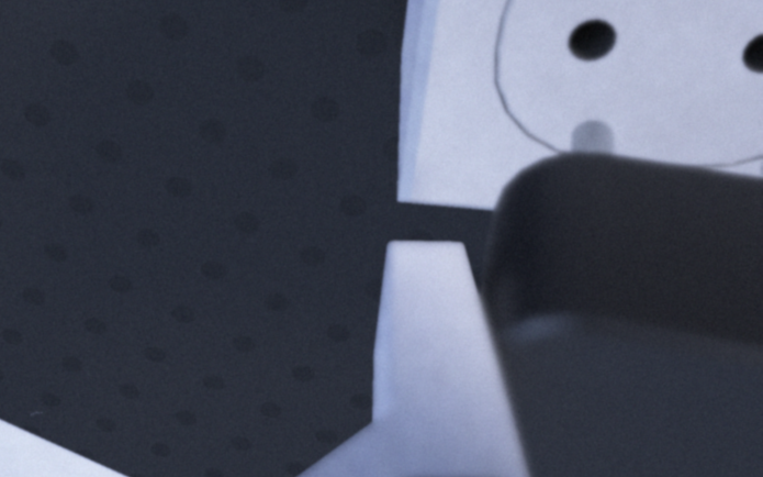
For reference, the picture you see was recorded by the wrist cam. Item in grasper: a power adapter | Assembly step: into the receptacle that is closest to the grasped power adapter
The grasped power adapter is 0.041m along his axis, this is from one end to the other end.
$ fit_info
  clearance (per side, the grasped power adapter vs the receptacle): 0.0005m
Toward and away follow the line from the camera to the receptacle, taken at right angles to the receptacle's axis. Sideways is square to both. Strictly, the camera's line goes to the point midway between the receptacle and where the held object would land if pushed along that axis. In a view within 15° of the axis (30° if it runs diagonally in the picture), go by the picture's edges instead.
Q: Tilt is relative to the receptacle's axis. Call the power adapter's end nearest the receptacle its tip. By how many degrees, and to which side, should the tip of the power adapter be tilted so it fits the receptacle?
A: 7° to the left
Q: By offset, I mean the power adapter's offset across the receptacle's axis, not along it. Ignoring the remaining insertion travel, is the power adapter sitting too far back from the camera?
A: Yes.
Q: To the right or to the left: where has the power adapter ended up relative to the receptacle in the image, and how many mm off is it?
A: To the left, 3.7 mm
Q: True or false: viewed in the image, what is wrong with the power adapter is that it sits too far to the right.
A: False
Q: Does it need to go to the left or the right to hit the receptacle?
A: right
